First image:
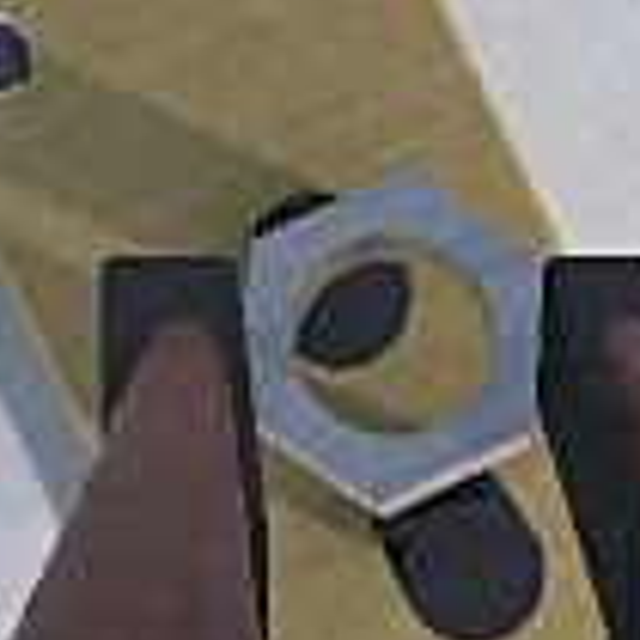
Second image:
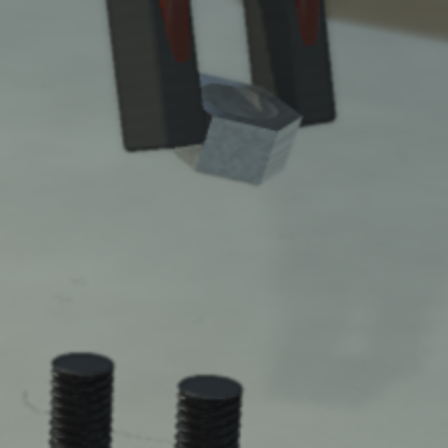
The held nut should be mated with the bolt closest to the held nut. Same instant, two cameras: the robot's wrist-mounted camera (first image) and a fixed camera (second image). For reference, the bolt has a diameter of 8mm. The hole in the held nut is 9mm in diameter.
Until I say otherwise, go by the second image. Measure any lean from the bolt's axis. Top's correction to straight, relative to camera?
8° away from the camera.
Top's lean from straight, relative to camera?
8° toward the camera.
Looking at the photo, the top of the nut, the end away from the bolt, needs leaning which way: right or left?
left
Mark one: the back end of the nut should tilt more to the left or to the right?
left
